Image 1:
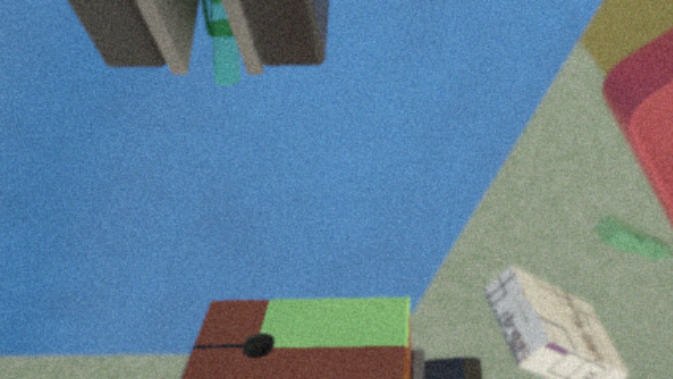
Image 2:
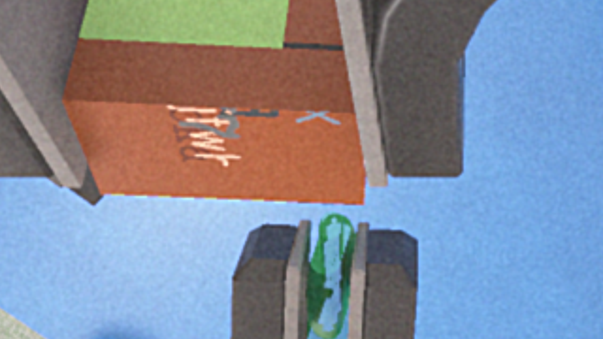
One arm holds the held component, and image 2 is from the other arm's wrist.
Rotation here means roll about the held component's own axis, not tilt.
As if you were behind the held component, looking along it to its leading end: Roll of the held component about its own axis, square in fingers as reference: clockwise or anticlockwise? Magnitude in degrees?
Anticlockwise, 12 degrees

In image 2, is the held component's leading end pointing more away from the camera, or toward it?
Toward

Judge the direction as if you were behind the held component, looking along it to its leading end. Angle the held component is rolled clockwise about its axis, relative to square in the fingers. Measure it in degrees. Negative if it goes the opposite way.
-12
